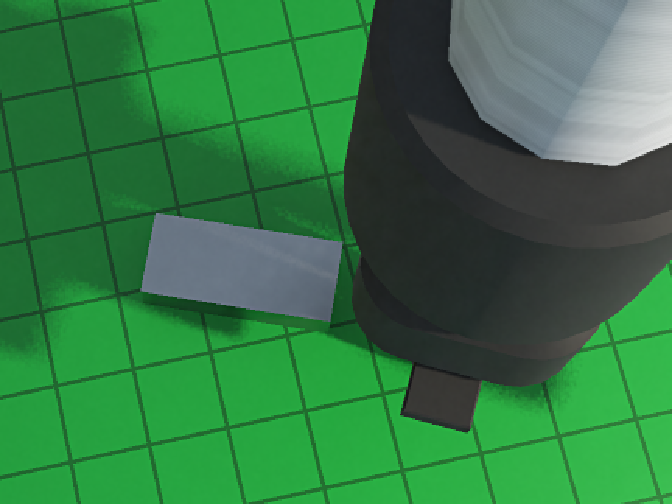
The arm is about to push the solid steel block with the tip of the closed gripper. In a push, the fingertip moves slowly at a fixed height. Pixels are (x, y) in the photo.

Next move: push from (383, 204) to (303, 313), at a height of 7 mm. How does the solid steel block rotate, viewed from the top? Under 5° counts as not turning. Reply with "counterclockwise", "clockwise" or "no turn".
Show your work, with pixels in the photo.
In the photo, it goes mostly down.
The center of mass is at (241, 273).
The push's line passes right of the center of mass.
Pushing down, right of the center of mass, turns it clockwise.
Answer: clockwise
